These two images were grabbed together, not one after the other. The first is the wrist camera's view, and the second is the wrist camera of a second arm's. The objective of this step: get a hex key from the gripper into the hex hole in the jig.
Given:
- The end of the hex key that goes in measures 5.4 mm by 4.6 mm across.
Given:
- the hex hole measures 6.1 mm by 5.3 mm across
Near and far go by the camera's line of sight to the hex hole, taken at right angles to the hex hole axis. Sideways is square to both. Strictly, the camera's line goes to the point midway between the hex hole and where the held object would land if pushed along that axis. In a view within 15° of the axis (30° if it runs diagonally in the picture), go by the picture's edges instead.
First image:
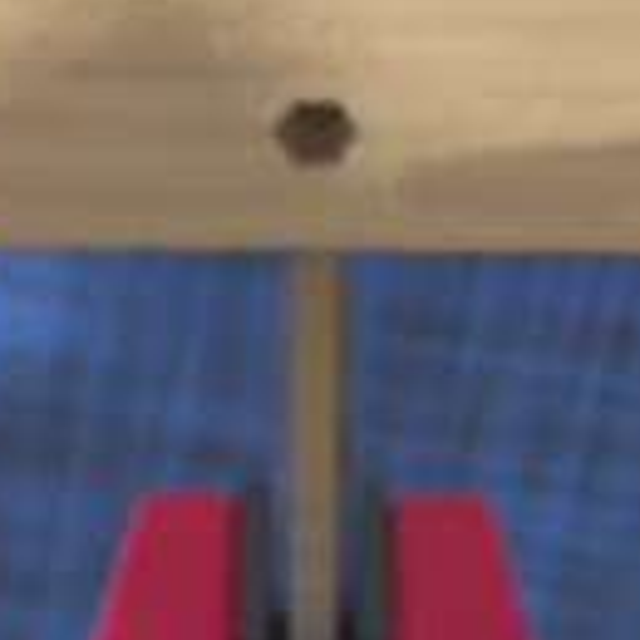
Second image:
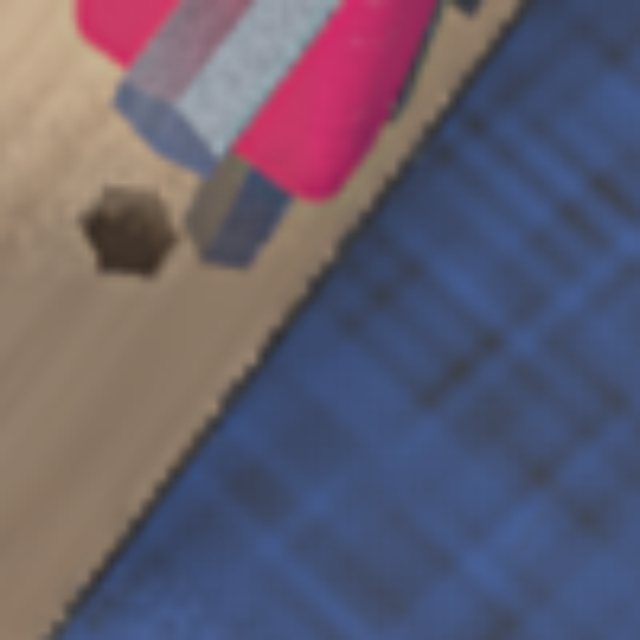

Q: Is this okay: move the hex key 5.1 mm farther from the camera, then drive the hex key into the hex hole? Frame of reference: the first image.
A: No. That move goes the wrong way. Shift the hex key 5.1 mm closer to the camera. Then guide it straight in.

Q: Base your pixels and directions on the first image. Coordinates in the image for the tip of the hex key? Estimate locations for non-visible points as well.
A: (315,275)

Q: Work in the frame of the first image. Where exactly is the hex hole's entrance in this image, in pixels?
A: (316,135)

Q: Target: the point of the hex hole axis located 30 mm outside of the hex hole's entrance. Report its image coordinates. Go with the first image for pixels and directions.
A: (315,389)

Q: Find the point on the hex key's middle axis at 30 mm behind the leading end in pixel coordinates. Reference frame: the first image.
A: (313,550)

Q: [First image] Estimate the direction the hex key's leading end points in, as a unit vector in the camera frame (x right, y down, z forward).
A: [-0.02, -0.65, 0.76]

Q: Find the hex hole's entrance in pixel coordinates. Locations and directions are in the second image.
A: (130,229)

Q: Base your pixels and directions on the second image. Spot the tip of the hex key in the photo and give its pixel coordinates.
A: (226,230)

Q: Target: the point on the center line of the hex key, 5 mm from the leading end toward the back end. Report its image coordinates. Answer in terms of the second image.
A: (241,201)

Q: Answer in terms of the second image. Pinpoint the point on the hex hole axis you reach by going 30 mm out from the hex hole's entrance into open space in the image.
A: (212,45)

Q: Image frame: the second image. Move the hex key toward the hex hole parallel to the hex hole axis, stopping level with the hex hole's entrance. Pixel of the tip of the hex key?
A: (198,283)

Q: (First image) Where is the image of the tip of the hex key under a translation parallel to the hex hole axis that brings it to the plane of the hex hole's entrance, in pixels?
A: (315,196)
